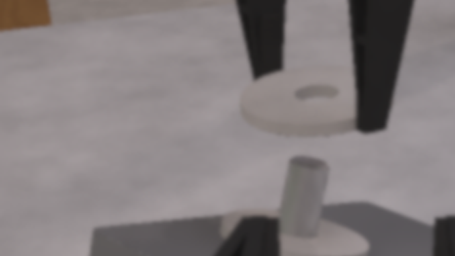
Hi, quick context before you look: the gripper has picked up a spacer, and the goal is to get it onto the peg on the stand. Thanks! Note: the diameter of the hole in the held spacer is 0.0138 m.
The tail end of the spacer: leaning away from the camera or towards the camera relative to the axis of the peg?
Towards
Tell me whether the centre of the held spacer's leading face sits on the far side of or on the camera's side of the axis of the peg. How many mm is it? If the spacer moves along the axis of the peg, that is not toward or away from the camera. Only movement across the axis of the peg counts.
Can't tell exactly from this view: probably between 6 mm to the camera's side and 8 mm to the far side. I'd look again from closer, or from another side.
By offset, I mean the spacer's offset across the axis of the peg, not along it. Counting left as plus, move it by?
-1 mm
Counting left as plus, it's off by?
1 mm
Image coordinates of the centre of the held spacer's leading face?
[317, 105]
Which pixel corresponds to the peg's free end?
[310, 160]
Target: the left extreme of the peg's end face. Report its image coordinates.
[294, 156]
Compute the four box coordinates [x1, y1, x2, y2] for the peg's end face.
[294, 155, 326, 164]
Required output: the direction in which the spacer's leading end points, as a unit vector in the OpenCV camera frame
[0.05, 0.86, 0.52]
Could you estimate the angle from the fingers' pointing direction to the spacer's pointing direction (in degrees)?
8 deg
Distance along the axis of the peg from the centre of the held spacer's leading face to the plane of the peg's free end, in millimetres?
17 mm
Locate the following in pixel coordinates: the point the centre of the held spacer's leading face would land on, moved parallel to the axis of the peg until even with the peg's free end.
[307, 158]
